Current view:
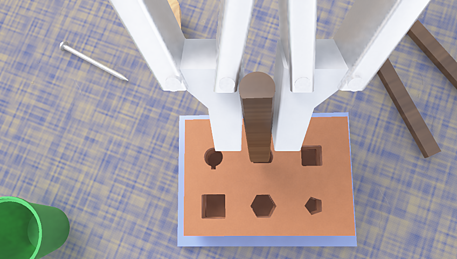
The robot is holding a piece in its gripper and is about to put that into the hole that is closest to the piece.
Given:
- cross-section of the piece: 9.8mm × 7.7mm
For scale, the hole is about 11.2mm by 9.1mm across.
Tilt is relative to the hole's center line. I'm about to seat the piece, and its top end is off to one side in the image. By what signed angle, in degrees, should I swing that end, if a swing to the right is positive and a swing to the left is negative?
2°
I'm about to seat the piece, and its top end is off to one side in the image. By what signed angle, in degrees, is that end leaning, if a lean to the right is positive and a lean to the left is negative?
-2°
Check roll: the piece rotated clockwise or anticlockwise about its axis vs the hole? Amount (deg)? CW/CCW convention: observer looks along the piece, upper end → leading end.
0°
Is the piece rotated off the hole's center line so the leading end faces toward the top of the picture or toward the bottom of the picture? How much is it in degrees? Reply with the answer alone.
Down, 7°
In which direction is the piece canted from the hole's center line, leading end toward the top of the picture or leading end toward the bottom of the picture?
Down
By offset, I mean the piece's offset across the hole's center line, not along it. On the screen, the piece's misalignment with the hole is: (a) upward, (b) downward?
(b) downward
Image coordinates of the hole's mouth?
(262, 156)
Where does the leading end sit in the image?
(259, 156)
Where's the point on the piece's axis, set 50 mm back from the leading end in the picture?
(258, 124)
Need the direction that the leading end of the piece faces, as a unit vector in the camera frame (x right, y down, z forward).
[0.09, 0.29, 0.95]
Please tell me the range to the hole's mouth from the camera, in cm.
19.2 cm
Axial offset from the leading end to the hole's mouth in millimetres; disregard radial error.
Can't tell exactly from nearly end-on: roughly 0 to 17 mm. A look from the side would settle it.
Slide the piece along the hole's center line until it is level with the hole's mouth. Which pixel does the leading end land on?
(258, 158)
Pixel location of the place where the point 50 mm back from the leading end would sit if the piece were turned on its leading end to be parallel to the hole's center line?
(262, 141)
